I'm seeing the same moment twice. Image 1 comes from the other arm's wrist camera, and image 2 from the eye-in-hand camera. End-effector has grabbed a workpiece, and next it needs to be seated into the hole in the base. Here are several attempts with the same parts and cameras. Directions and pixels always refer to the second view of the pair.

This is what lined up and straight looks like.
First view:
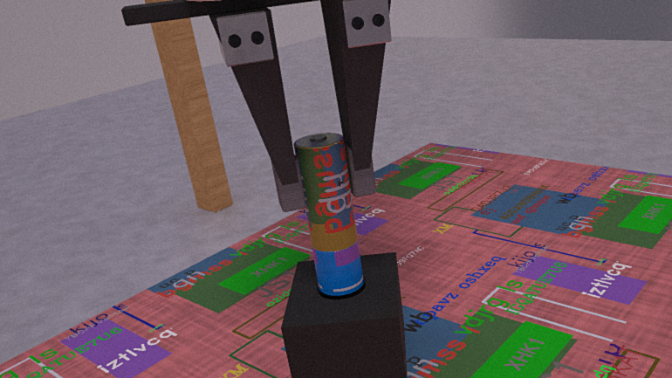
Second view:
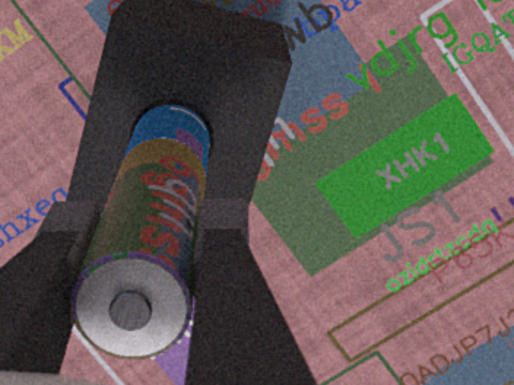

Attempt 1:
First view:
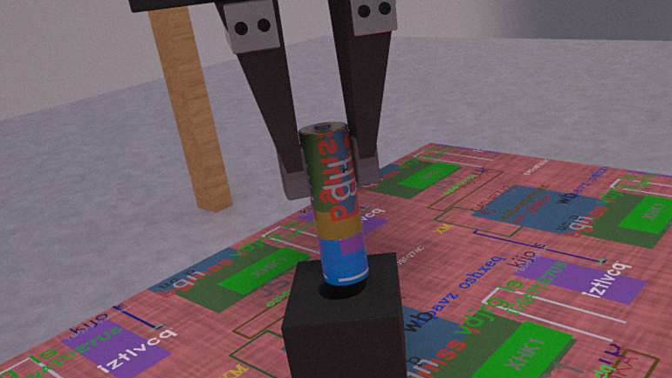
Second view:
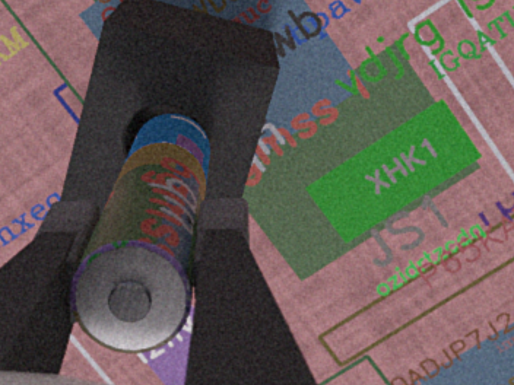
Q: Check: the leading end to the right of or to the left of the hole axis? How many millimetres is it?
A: 3.0 mm right
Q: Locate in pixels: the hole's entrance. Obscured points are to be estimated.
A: (162, 142)
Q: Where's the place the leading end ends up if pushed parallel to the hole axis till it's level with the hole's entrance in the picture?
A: (173, 142)

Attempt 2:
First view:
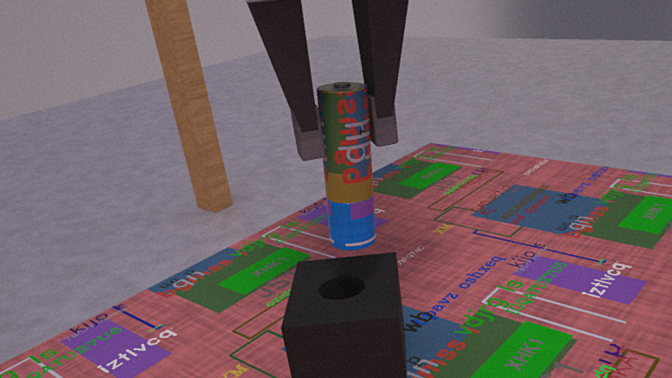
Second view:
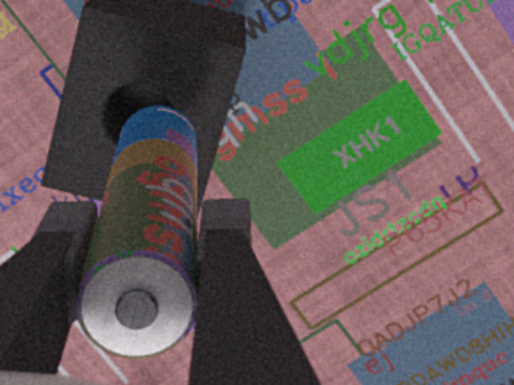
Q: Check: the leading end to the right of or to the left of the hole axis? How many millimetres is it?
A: 7.7 mm right
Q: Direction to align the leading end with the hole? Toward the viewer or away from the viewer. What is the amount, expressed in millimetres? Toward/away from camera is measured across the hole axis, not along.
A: 4.2 mm away
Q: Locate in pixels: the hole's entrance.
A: (138, 117)
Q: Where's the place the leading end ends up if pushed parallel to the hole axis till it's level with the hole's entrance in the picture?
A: (166, 112)
